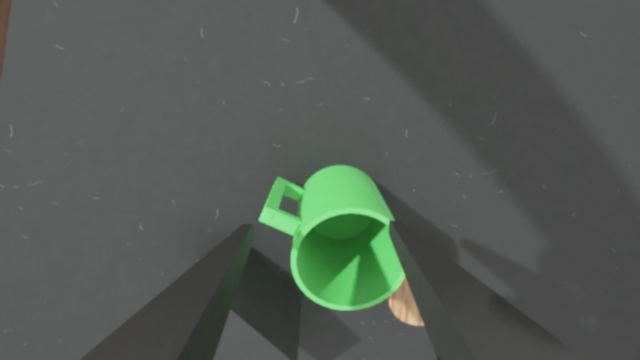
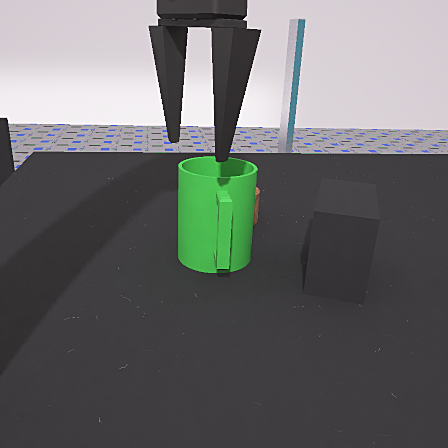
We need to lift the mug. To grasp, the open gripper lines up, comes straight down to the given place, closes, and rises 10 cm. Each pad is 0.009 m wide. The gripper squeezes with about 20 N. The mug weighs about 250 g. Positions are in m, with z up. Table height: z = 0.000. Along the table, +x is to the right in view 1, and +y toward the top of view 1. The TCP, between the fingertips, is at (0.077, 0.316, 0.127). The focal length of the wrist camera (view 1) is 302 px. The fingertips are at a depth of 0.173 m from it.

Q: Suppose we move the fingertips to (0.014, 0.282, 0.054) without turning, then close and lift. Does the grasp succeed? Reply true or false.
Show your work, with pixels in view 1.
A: Open fingertips: (198, 225) and (290, 223)
Their height above the table: 0.054 m
Way in: a finger hits the mug at (291, 256).
Answer: false
